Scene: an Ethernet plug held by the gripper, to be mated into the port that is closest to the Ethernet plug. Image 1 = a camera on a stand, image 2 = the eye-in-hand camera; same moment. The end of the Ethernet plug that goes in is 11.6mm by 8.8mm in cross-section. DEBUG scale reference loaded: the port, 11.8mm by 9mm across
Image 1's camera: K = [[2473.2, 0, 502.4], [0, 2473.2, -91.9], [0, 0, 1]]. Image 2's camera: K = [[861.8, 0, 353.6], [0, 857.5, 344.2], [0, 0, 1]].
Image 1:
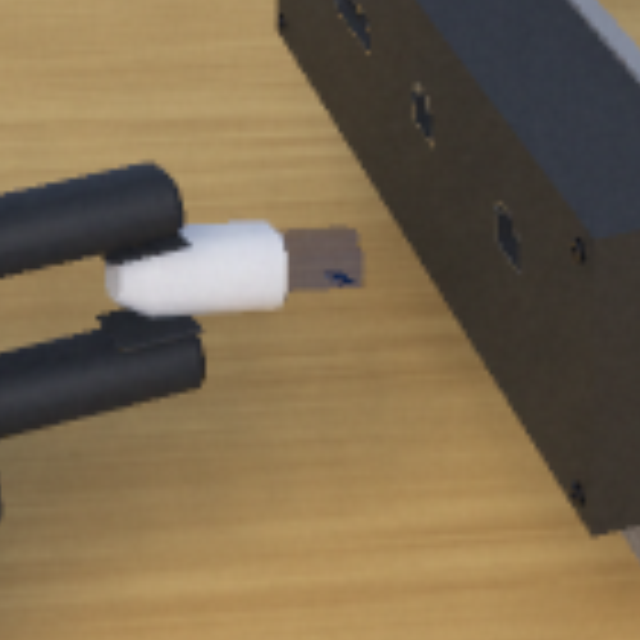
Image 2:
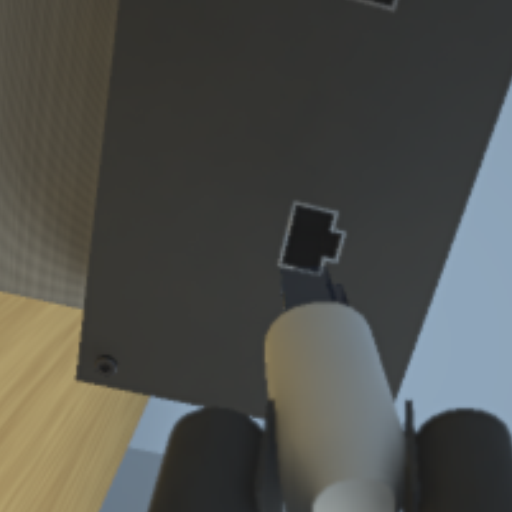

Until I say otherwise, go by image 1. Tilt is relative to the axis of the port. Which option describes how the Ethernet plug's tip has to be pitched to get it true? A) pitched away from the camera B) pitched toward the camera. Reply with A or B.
B

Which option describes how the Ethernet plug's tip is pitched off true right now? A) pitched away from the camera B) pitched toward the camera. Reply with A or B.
A

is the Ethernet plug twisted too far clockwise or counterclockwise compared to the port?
counterclockwise

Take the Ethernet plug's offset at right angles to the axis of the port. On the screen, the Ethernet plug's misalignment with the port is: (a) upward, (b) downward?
(a) upward

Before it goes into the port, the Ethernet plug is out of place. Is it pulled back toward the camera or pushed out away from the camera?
Pushed out

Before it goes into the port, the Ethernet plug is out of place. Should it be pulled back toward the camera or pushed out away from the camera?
Pulled back

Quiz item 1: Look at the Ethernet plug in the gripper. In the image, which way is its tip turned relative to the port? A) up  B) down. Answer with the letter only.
B

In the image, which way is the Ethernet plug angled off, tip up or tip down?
Tip down

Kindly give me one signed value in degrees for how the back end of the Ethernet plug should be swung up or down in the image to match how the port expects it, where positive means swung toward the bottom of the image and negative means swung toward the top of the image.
+8°
